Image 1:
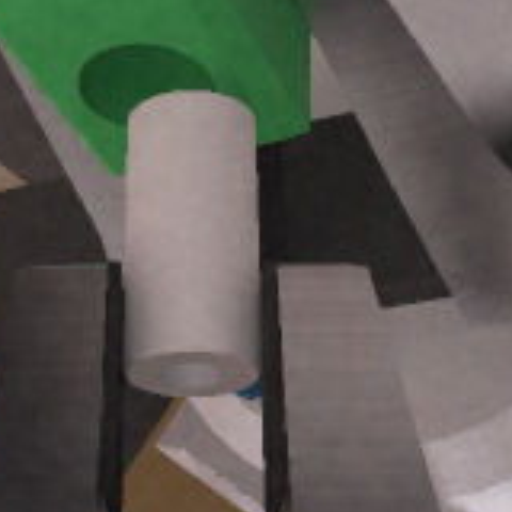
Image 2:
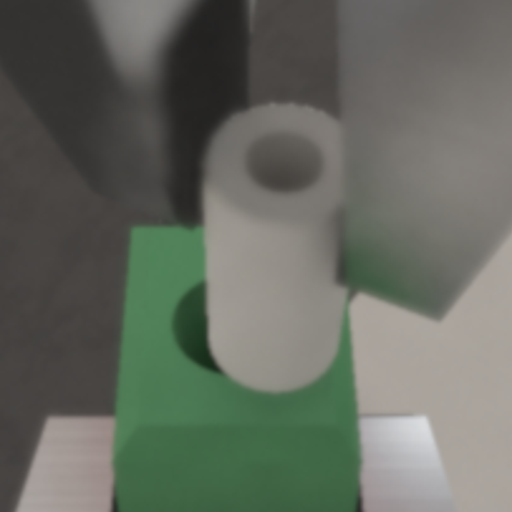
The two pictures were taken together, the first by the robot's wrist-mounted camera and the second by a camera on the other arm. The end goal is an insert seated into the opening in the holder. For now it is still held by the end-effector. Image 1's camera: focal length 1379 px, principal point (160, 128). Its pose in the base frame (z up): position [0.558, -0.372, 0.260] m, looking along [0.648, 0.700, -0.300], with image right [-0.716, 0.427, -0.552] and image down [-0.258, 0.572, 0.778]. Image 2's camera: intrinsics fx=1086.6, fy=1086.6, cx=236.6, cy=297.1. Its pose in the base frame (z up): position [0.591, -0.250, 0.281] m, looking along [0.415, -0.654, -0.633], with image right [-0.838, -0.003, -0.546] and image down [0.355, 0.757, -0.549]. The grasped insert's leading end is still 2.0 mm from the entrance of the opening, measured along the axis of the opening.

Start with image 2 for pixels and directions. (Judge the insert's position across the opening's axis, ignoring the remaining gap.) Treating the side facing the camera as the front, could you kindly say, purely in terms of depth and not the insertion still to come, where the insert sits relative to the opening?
In front of it

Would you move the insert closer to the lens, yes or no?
No

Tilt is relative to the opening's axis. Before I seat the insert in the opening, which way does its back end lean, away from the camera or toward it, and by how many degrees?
Toward the camera, by 8.1 degrees.

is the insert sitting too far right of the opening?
yes

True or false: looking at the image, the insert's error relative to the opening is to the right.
True
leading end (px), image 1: (191, 123)
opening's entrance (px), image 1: (146, 88)
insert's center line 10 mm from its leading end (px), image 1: (192, 246)
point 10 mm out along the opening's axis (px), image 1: (135, 199)
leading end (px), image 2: (273, 334)
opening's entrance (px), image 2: (238, 322)
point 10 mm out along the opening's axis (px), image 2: (238, 230)
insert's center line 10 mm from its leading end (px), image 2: (278, 256)
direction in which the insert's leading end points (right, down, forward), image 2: [0.00, 0.54, 0.84]
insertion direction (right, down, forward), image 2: [0.00, 0.65, 0.76]
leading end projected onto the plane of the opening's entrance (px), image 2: (273, 351)
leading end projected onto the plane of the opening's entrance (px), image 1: (192, 103)
